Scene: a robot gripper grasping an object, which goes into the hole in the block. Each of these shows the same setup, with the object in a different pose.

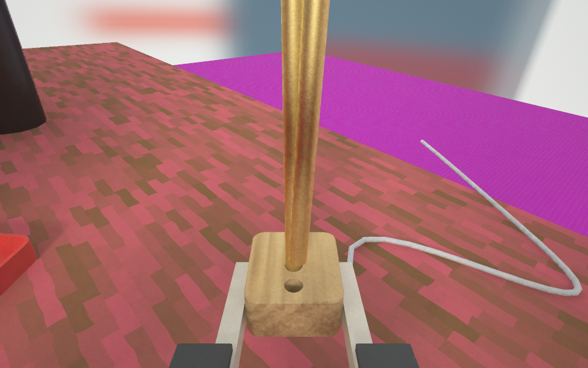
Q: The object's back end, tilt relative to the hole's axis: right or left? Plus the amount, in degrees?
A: 3° right
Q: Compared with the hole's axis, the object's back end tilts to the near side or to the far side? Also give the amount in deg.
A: 1° to the far side
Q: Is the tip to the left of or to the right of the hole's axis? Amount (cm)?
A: 0.2 cm right
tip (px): (297, 259)
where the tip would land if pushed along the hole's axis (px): (297, 280)
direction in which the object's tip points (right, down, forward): [-0.05, 0.87, 0.50]

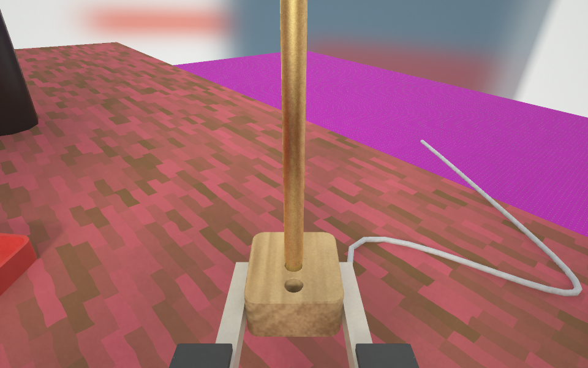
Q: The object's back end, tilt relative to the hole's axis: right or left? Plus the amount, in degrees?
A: 0°
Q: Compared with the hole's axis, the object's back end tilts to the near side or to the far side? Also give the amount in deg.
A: 0°
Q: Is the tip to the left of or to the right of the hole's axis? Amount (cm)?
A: 0.0 cm
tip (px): (293, 259)
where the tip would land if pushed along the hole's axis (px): (293, 282)
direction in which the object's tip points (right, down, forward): [0.00, 0.86, 0.51]

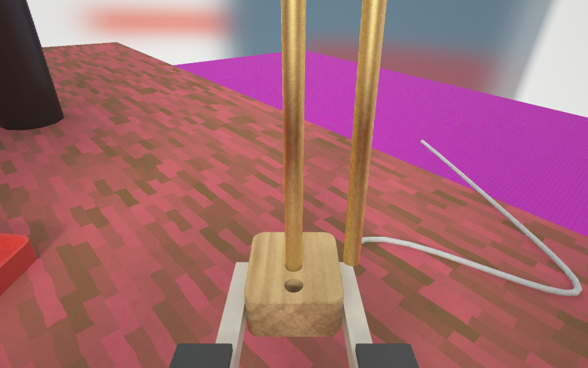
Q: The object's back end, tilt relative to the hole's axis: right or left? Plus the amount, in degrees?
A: 1° left
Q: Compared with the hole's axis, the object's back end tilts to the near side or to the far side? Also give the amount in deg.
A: 2° to the far side
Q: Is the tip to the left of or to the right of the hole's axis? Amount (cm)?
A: 2.2 cm right
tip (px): (351, 260)
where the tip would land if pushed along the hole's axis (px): (351, 262)
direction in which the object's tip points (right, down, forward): [0.01, 0.88, 0.48]
